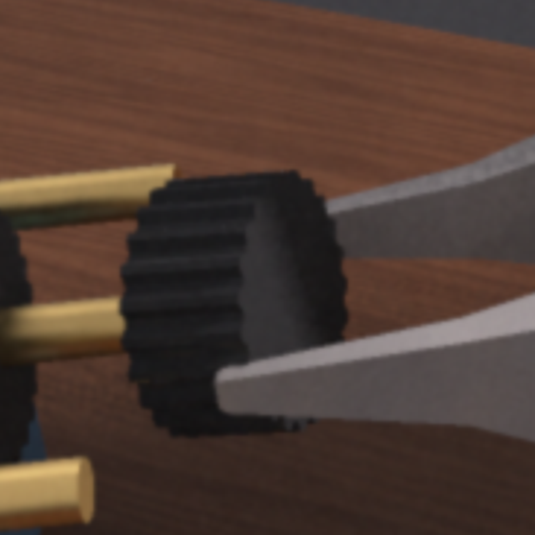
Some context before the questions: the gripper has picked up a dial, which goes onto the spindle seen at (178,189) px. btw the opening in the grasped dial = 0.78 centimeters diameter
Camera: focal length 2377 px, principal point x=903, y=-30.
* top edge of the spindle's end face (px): x=176, y=163
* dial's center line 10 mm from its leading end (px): x=253, y=302
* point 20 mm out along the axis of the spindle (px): x=319, y=175
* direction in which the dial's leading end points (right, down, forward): [-0.98, 0.09, 0.16]
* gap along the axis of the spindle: 5 mm
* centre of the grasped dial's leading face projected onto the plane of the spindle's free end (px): x=139, y=311
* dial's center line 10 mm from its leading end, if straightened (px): x=259, y=299
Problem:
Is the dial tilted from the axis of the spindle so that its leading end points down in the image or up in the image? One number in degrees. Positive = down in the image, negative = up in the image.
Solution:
-1.4
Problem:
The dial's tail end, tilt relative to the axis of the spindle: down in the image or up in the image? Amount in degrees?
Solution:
1.4° down
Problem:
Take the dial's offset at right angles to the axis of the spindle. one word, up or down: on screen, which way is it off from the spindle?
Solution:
down
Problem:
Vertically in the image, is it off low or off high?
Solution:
Low
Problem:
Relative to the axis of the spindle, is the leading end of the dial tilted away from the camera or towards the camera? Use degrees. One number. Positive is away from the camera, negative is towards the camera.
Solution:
15.1
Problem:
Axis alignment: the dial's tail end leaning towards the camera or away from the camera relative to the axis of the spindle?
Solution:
towards
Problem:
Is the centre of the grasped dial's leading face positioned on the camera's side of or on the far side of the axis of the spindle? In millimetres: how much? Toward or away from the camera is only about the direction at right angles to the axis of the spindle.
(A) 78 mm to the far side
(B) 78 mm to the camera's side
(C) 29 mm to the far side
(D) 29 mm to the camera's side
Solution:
D
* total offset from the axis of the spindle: 33 mm
